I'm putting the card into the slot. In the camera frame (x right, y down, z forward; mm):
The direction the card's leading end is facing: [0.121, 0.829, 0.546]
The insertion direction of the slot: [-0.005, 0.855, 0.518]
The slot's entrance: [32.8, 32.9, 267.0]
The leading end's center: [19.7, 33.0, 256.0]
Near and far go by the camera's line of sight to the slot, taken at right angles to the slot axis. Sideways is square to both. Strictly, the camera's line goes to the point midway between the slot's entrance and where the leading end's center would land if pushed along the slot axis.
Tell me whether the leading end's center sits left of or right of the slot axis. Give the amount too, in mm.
left, 11.8 mm
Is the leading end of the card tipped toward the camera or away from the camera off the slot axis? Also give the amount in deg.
away, 3 degrees
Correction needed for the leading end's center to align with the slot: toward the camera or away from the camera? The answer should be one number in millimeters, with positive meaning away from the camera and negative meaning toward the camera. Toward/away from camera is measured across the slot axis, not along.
11.1
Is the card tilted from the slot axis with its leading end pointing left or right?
right
